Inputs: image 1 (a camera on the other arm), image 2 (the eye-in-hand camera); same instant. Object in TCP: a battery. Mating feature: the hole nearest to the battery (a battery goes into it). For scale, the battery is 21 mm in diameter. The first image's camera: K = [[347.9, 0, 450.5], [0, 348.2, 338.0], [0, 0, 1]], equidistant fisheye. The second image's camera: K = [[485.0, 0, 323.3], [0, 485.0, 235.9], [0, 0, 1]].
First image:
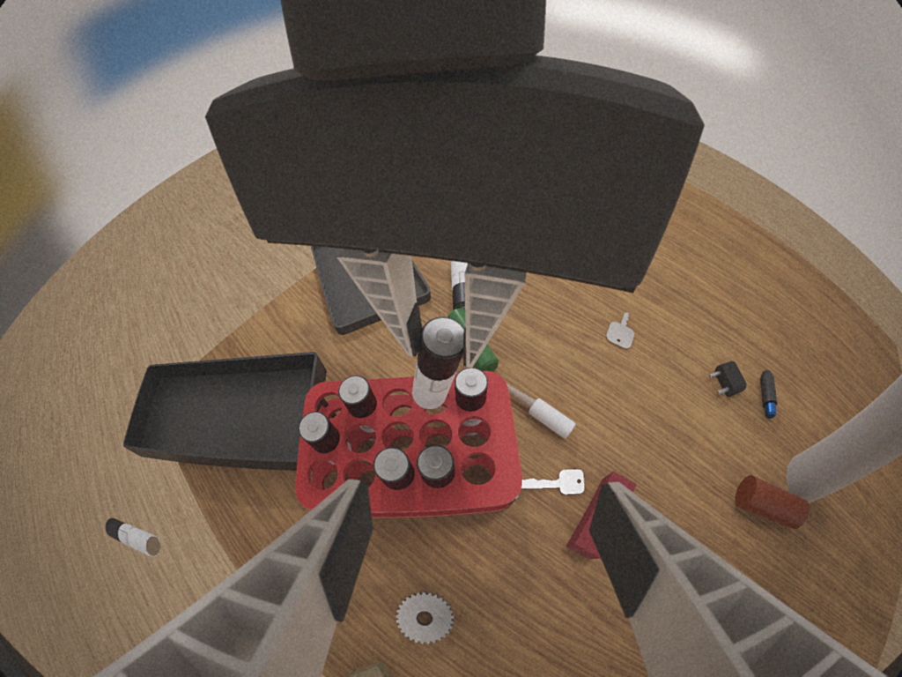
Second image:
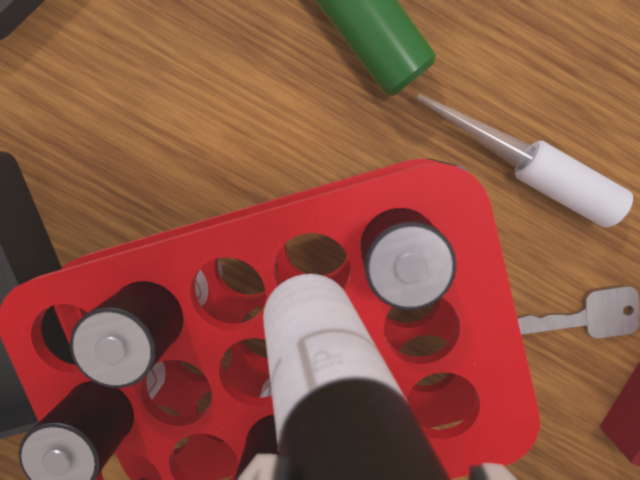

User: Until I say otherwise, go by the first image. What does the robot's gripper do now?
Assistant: Tilt the battery's rear end 9 degrees to the left and 8 degrees away from the viewer, pivoting on its tip. Move the battery 2.1 mm to the right and 4.9 mm away from the viewer. Then slide it straight in.
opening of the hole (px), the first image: x=433, y=399
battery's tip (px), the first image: x=429, y=393
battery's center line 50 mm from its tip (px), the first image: x=439, y=356
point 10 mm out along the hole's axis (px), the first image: x=432, y=393
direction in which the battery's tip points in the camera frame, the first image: [-0.15, 0.49, 0.86]
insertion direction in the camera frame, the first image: [0.03, 0.59, 0.81]
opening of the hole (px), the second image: x=312, y=270
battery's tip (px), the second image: x=307, y=315
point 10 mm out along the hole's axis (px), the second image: x=310, y=281
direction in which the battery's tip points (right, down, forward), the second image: [-0.17, -0.26, 0.95]
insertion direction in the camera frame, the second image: [0.03, -0.20, 0.98]
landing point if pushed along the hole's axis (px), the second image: x=312, y=289
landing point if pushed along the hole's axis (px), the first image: x=431, y=406
